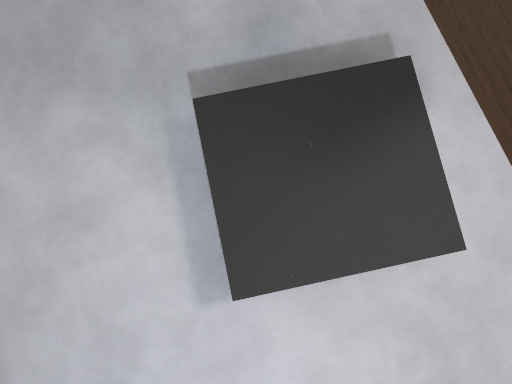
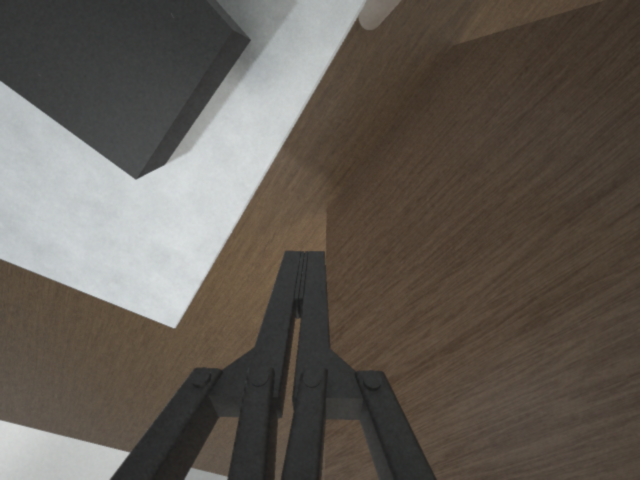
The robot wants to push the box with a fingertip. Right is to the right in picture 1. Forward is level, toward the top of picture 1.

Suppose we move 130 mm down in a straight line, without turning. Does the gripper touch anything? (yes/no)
no
